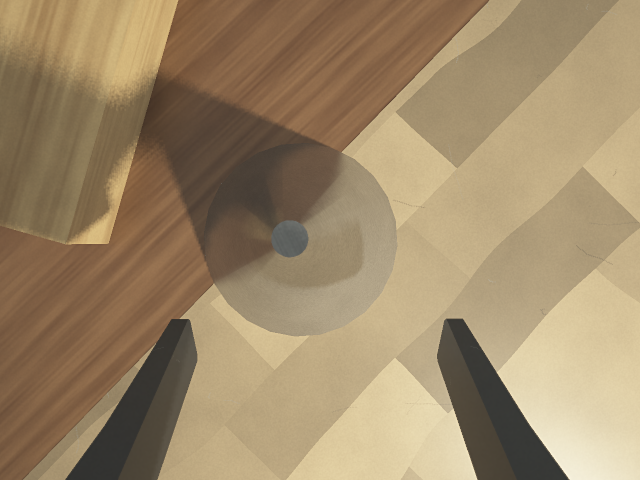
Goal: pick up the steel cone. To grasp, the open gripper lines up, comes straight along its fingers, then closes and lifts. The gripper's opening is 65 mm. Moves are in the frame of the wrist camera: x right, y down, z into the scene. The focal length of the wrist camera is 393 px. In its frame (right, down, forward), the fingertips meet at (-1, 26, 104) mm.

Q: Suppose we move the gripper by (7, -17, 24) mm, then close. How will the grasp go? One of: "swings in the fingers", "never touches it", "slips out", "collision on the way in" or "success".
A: collision on the way in
